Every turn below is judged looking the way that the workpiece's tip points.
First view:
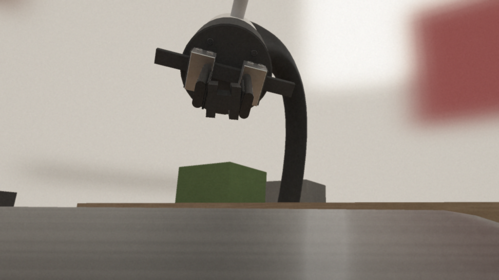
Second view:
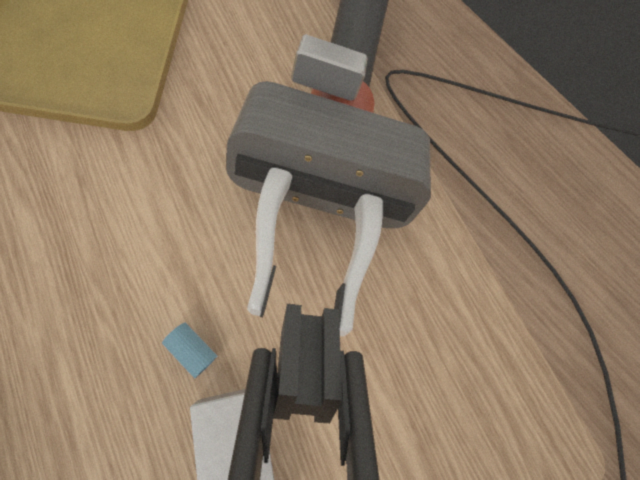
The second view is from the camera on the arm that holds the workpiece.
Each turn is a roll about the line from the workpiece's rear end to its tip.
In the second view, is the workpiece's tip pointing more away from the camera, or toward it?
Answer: away

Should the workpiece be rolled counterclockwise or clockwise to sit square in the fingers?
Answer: counterclockwise
